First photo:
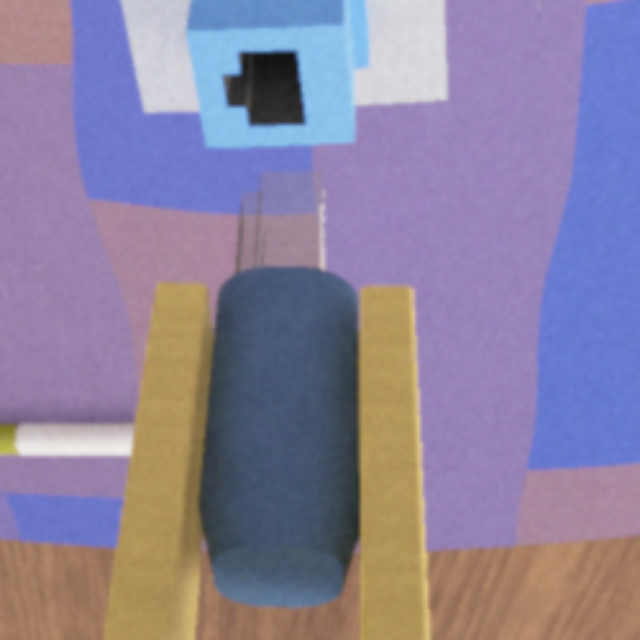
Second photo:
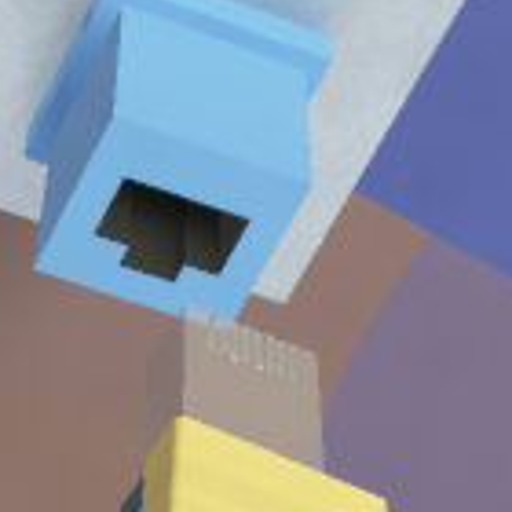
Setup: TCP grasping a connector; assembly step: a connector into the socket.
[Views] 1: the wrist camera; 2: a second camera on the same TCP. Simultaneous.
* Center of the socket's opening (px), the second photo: (172, 227)
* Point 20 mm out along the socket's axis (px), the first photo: (264, 213)
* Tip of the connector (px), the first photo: (293, 206)
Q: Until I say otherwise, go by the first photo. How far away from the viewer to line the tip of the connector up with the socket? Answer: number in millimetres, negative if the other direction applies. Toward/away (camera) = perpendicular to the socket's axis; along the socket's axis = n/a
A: -4
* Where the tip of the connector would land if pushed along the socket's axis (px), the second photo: (230, 222)
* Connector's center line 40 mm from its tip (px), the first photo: (280, 519)
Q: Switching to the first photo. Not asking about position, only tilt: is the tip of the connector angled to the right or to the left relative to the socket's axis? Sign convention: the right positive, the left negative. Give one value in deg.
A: 0
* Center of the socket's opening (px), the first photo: (272, 89)
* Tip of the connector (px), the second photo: (231, 354)
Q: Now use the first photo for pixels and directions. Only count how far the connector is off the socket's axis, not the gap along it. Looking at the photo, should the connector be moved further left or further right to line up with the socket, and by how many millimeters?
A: Further left, 3 mm
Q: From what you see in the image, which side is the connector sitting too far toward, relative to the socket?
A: The right
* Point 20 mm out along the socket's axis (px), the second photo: (165, 411)
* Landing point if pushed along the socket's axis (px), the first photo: (297, 116)
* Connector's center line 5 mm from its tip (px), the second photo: (232, 405)
